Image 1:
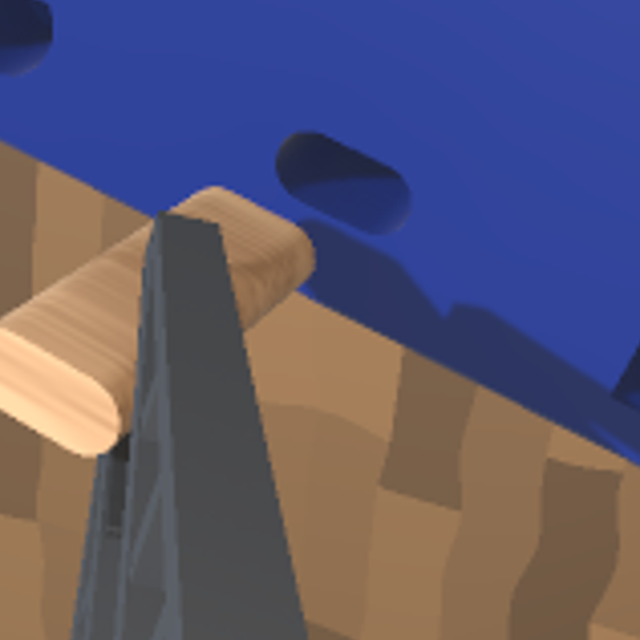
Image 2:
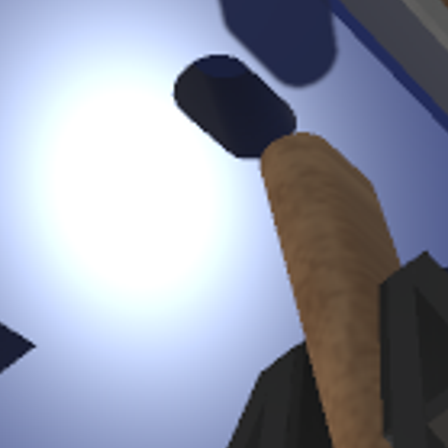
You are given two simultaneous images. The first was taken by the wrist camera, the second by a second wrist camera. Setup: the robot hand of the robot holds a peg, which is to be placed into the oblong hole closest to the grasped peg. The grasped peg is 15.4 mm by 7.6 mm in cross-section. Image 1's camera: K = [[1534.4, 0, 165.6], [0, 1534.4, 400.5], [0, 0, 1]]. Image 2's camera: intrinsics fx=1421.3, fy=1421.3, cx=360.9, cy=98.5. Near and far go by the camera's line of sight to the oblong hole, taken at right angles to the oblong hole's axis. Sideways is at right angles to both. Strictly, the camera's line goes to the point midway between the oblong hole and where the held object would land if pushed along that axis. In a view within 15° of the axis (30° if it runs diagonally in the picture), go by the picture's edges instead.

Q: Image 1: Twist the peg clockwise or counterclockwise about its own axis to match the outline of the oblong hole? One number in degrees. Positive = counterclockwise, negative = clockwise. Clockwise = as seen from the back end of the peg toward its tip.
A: 0
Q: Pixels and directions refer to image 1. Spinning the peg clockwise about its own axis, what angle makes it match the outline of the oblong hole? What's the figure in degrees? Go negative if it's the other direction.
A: 0
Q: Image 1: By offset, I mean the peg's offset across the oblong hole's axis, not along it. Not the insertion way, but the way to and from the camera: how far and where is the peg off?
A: 5.4 mm too far from the camera
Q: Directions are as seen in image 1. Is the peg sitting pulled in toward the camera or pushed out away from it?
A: Pushed out away from the camera, 5.4 mm.
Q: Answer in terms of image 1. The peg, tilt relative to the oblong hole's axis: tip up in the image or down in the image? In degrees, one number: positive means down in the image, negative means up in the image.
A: 4
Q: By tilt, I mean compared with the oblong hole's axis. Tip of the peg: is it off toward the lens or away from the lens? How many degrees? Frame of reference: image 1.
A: Away from the lens, 3°
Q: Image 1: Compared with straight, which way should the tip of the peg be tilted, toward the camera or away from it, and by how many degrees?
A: Toward the camera, 3°
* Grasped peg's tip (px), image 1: (250, 238)
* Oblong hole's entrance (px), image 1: (342, 183)
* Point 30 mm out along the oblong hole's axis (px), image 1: (229, 297)
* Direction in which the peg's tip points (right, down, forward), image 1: [0.46, -0.39, 0.80]
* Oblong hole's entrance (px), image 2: (236, 108)
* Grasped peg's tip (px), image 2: (318, 180)
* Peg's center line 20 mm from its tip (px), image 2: (363, 326)
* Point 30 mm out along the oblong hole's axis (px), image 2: (303, 297)
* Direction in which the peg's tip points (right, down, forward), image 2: [-0.23, -0.64, 0.74]
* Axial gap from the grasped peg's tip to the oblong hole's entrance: 12.4 mm
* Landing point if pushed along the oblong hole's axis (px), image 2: (290, 110)
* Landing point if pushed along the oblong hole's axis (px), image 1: (294, 195)
